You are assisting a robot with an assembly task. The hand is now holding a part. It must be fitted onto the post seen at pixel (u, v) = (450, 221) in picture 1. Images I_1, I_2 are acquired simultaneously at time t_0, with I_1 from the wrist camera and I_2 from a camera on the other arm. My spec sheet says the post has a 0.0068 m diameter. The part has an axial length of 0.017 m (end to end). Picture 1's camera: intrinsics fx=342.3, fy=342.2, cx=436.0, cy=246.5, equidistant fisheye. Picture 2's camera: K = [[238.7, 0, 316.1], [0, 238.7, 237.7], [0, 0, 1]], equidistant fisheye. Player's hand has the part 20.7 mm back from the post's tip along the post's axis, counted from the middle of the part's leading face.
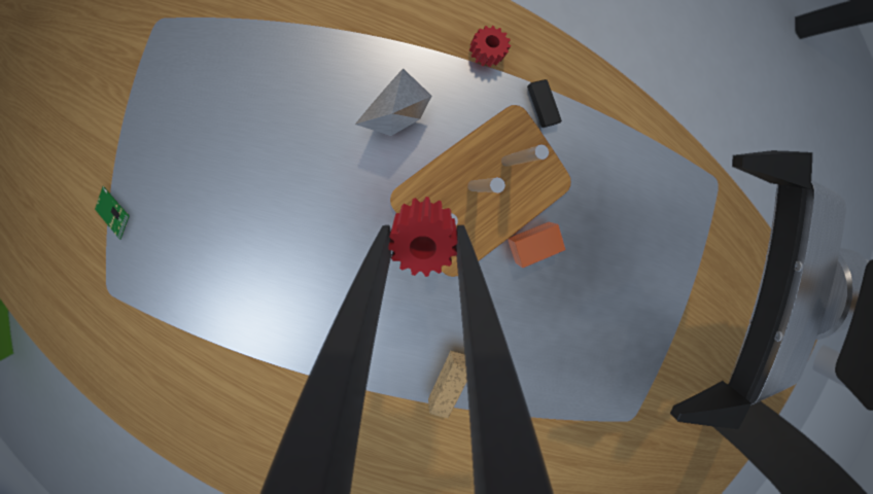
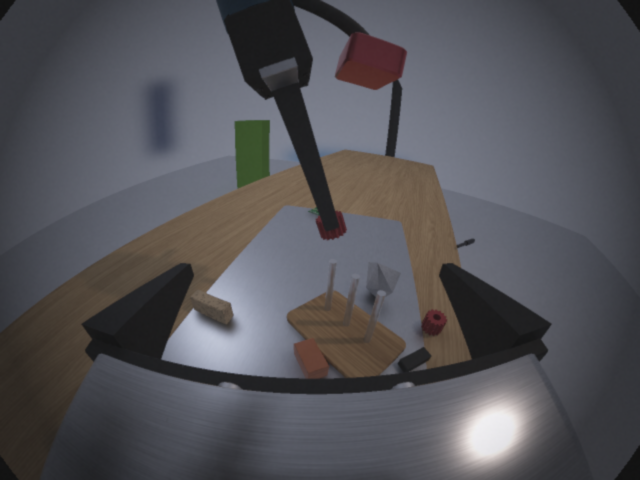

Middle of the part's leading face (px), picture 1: (424, 225)
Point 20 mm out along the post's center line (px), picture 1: (456, 226)
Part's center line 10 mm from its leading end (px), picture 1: (423, 238)
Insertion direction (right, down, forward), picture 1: [-0.08, -0.17, 0.98]
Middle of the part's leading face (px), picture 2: (333, 233)
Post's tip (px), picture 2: (333, 261)
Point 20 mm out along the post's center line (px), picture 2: (335, 241)
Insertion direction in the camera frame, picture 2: [-0.05, 0.87, 0.49]
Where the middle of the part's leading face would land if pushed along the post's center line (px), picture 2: (331, 253)
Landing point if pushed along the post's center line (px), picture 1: (422, 220)
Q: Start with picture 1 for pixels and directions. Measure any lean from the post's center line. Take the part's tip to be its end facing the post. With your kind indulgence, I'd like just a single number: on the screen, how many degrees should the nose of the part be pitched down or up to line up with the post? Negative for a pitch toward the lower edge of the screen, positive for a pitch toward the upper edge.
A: -20°
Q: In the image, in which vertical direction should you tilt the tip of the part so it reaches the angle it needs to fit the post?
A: Down
